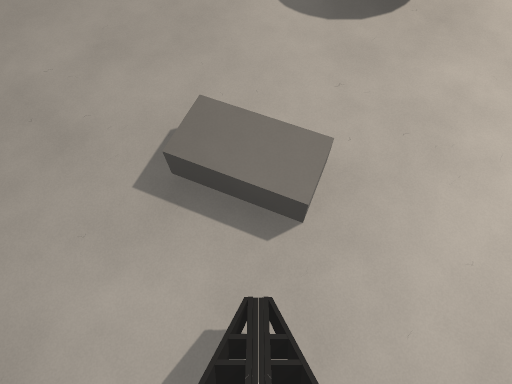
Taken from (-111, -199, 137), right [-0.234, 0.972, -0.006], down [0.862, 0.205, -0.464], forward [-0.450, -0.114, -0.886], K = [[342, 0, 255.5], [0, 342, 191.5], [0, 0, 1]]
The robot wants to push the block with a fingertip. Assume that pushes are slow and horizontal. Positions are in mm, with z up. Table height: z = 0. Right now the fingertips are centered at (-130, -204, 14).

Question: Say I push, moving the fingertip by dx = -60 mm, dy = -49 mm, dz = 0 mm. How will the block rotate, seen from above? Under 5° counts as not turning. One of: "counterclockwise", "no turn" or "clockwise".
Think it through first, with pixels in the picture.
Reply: The push goes from (258, 306) to (182, 141).
In the picture, it goes mostly up.
The center of mass is at (249, 156). Projected to the push's height, it's at (249, 150).
The push's line passes left of the center of mass.
Pushing up, left of the center of mass, turns it clockwise.
Answer: clockwise

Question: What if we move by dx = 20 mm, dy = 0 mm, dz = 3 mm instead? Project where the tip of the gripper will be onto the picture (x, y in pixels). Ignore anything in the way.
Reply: (243, 370)
